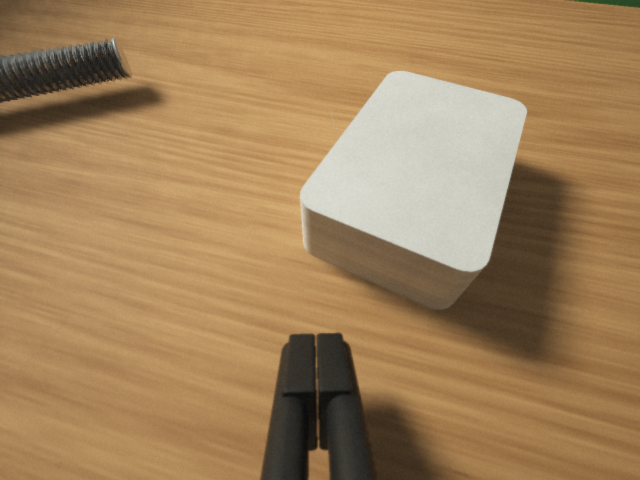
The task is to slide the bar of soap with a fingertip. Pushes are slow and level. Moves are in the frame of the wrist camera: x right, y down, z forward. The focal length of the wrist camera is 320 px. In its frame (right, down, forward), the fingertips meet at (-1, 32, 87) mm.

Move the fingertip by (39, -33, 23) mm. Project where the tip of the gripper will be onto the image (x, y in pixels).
(430, 238)

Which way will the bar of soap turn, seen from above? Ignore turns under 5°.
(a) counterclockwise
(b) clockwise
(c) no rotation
a
